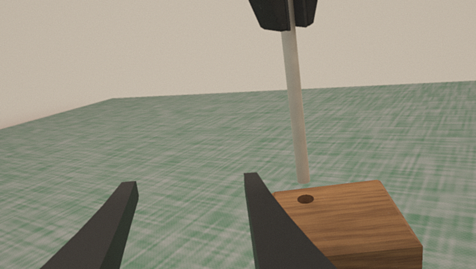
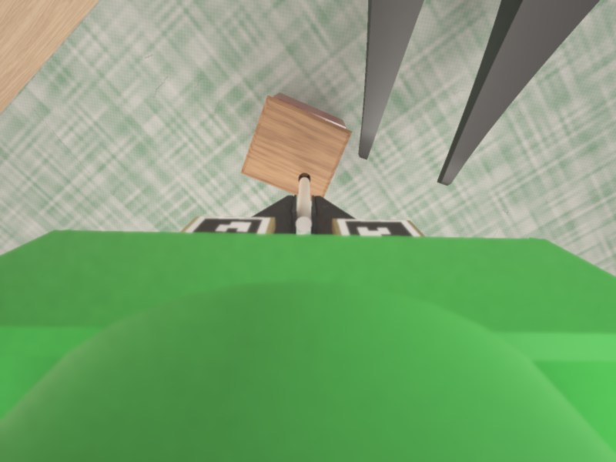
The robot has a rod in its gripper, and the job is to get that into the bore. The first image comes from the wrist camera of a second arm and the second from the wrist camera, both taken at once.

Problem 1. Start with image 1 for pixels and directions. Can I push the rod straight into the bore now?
Yes. It's lined up and straight, so guide it straight in.
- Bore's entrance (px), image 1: (305, 199)
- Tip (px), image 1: (303, 180)
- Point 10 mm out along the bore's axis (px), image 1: (303, 177)
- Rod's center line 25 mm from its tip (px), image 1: (297, 120)
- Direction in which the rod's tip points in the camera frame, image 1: [0.15, 0.92, 0.37]
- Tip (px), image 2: (304, 182)
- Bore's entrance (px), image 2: (304, 179)
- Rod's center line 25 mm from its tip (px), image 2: (304, 193)
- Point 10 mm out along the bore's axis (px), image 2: (304, 182)
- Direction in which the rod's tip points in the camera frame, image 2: [-0.02, -0.32, 0.95]
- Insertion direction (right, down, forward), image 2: [-0.02, -0.32, 0.95]
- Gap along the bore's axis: 8 mm
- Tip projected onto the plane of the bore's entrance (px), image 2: (304, 179)
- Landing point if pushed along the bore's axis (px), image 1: (305, 199)
